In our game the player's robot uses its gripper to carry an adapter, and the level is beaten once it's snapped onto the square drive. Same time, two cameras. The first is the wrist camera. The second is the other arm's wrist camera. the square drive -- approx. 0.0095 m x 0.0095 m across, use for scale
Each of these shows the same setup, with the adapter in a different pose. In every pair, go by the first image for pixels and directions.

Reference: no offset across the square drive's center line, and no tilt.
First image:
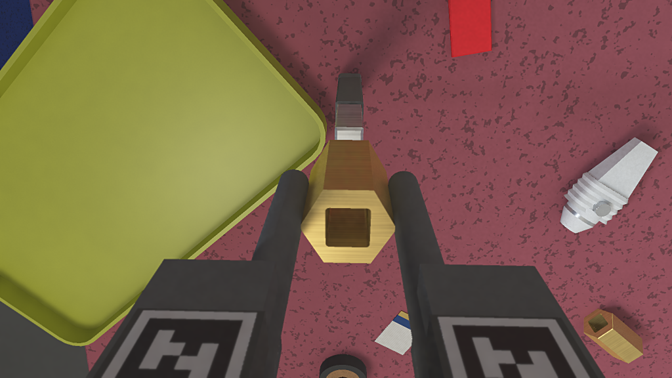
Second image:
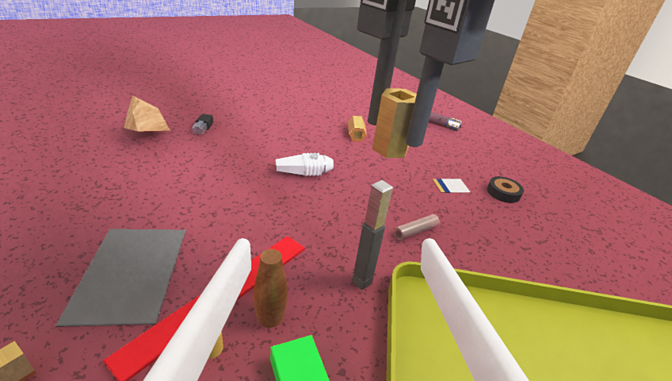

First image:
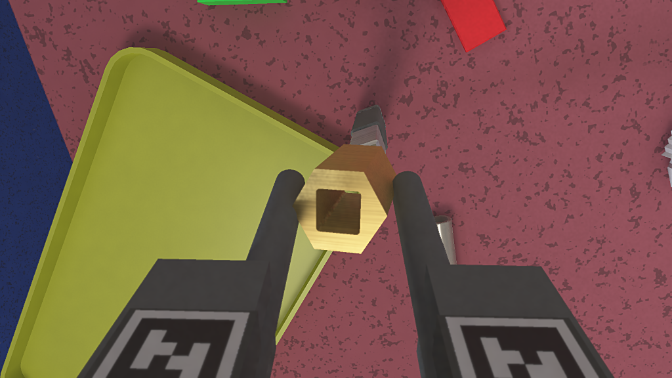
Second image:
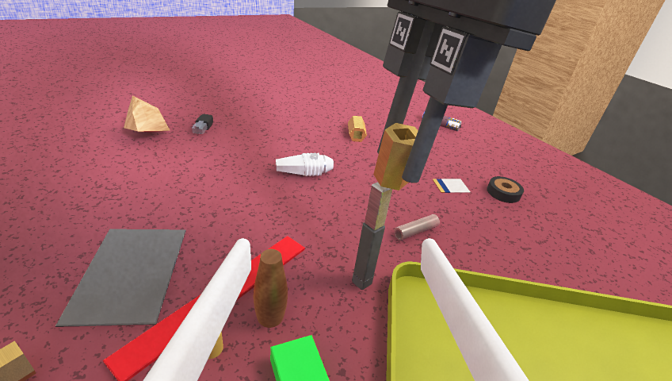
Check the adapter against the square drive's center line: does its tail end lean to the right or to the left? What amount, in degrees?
7° left

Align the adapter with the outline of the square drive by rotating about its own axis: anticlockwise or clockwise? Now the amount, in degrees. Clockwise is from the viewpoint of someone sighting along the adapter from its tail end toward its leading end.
21° anticlockwise

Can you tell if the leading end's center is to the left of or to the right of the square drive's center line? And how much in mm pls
1.5 mm left

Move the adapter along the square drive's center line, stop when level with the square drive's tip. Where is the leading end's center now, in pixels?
x=362, y=172
